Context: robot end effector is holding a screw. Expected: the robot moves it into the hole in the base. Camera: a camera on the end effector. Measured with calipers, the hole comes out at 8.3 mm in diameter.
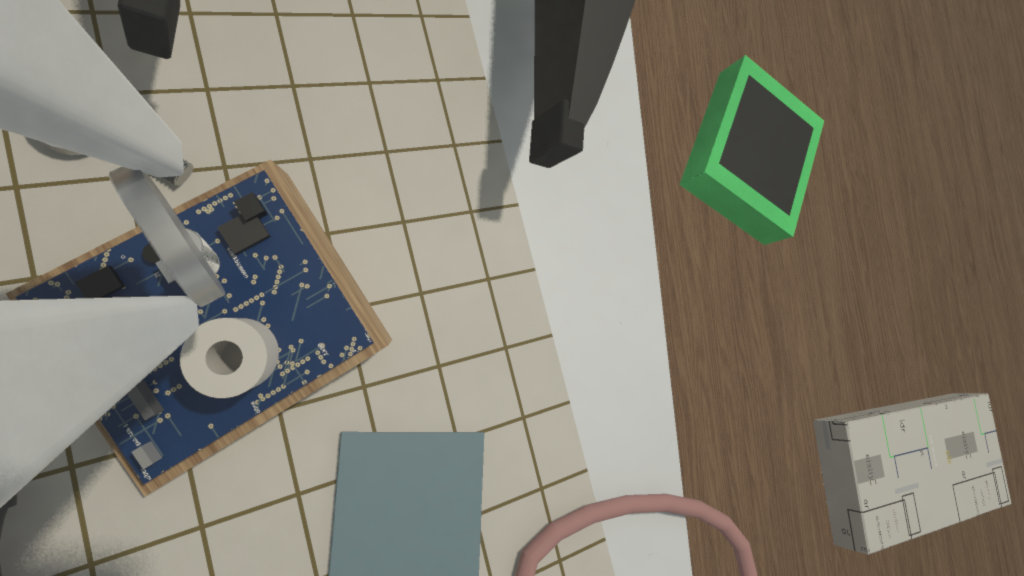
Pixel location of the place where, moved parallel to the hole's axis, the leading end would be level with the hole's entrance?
(205, 265)
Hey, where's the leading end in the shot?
(201, 264)
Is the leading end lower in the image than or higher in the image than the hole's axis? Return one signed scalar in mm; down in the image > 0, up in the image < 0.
-22.2
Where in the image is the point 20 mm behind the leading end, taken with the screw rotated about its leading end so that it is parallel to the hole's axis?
(170, 254)
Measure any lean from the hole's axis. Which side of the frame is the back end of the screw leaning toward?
Right
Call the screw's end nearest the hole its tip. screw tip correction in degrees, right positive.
6.3
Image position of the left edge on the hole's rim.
(205, 358)
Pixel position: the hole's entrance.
(224, 357)
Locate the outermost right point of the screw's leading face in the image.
(219, 265)
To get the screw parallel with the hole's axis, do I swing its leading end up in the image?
yes
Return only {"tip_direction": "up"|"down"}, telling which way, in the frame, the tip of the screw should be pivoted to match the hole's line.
{"tip_direction": "up"}
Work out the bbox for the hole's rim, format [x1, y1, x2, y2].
[205, 340, 242, 375]
